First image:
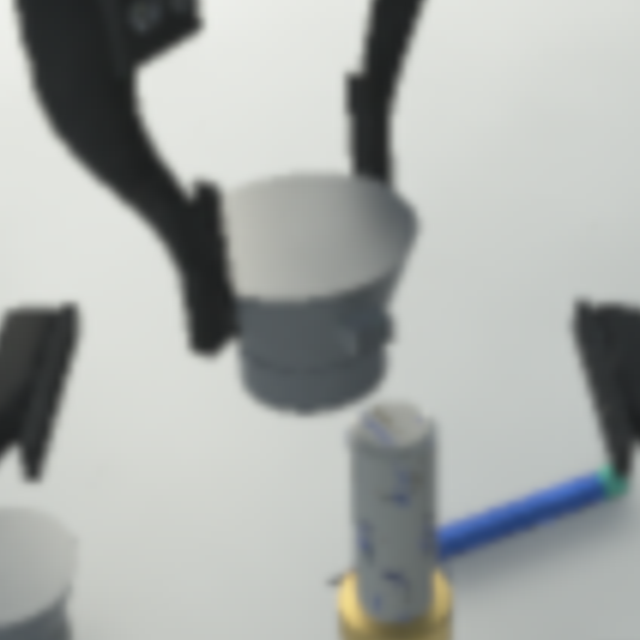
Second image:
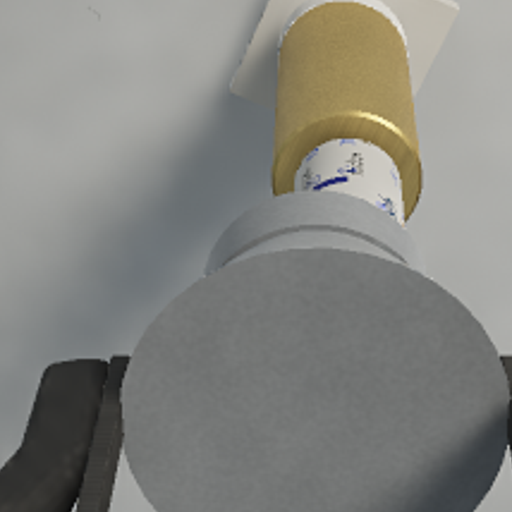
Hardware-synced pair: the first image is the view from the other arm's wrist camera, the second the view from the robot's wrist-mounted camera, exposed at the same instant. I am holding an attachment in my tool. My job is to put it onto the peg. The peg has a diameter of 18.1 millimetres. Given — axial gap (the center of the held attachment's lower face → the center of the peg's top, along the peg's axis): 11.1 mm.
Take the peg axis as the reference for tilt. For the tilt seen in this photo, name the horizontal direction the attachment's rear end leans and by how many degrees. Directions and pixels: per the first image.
Left, 2°

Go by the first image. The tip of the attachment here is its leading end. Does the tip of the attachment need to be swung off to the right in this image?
No.

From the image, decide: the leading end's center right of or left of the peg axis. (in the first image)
Left

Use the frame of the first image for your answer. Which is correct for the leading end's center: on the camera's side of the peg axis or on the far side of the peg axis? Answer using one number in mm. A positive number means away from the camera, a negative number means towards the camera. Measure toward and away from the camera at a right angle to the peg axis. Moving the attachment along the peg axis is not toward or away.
4

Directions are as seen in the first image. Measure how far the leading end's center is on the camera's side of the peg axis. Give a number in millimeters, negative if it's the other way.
-4

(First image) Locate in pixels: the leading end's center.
(314, 369)

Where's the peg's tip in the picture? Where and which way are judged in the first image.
(393, 423)

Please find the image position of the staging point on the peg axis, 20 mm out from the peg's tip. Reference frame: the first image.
(392, 344)

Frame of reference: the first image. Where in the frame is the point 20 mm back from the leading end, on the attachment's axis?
(305, 284)

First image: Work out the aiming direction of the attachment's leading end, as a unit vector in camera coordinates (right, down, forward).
[0.05, 0.81, 0.59]

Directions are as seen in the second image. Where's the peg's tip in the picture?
(352, 345)

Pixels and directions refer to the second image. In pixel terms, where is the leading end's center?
(315, 293)

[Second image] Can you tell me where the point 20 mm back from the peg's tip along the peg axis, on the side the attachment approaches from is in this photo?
(355, 426)

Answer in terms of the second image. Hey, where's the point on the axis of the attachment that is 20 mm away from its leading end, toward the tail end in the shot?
(316, 371)

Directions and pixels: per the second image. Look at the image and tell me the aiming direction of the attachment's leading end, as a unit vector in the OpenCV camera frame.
[-0.04, -0.52, 0.86]

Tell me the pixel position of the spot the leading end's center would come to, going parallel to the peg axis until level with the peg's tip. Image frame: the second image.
(316, 252)

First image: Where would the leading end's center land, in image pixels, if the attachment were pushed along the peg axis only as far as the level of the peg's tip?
(316, 412)

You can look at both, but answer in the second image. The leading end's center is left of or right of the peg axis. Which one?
Left

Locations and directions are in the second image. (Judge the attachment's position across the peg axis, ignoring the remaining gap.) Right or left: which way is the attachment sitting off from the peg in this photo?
left
